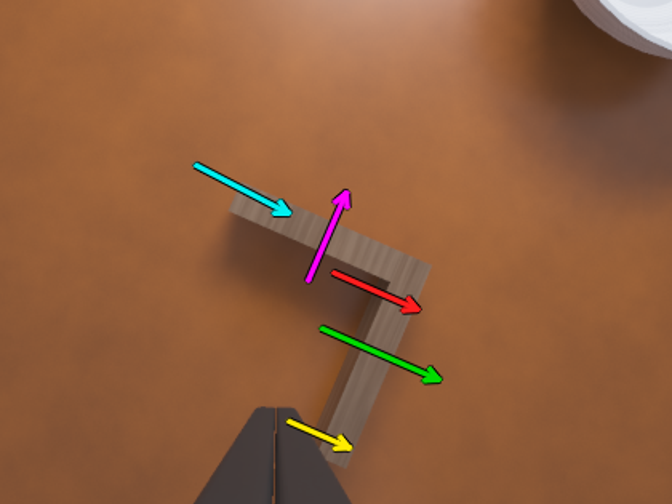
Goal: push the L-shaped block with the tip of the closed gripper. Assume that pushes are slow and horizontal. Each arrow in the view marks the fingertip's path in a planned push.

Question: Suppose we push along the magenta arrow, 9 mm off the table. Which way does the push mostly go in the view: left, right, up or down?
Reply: up

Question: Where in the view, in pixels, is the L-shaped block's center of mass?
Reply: [344, 297]

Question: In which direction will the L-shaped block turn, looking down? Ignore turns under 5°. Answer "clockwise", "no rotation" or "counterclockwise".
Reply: clockwise
